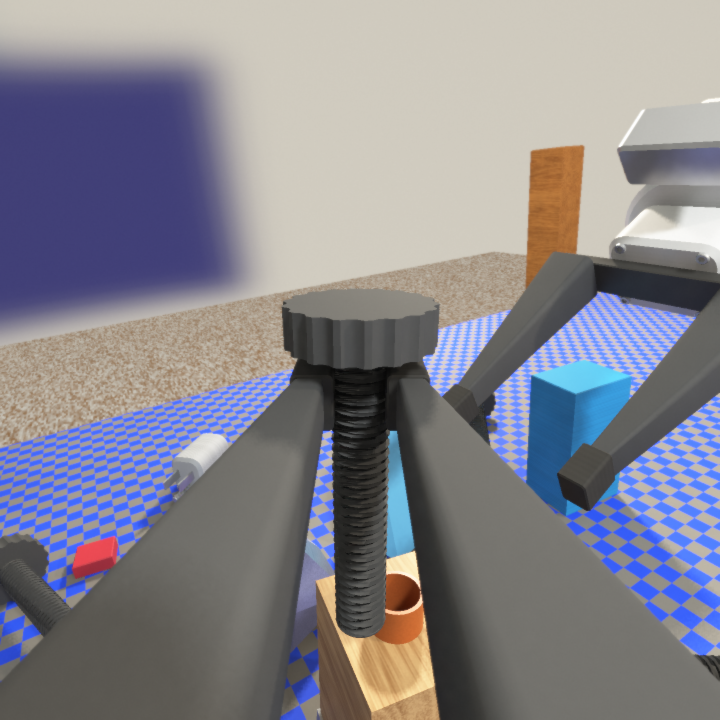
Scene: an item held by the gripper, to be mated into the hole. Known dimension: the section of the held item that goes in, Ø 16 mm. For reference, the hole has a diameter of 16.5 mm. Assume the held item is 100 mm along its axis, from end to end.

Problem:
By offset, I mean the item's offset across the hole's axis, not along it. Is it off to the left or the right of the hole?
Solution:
left

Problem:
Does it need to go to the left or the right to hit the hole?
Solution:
right

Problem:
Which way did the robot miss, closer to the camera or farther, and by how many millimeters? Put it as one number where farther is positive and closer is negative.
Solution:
-13.6 mm

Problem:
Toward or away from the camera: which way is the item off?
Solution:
Toward the camera

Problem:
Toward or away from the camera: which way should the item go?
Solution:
Away from the camera
